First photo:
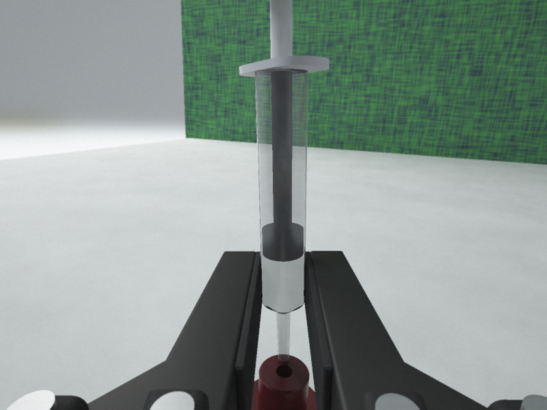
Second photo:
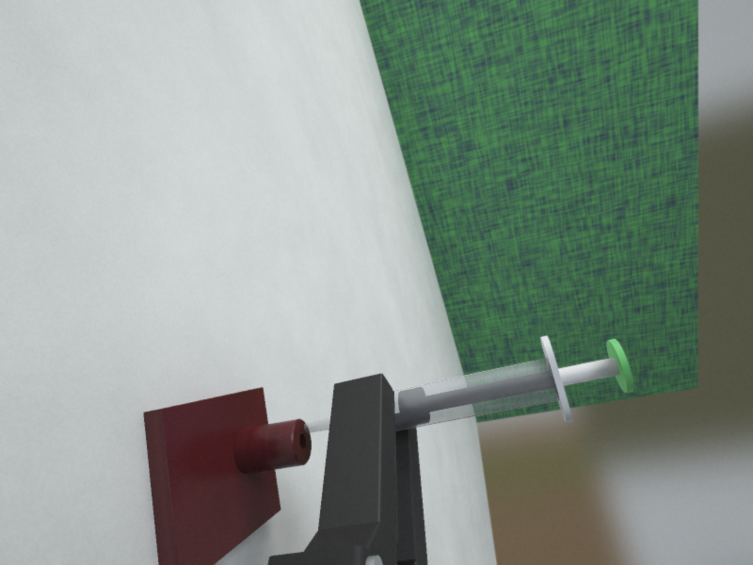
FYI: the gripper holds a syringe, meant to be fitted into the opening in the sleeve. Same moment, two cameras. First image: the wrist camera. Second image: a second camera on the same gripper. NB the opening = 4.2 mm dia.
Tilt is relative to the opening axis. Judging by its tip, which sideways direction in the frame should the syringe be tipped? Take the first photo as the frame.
Left

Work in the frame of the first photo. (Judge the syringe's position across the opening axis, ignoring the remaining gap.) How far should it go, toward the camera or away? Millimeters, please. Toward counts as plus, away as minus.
+3.8 mm

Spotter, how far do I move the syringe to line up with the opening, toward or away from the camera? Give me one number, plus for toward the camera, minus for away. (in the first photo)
+3.8 mm
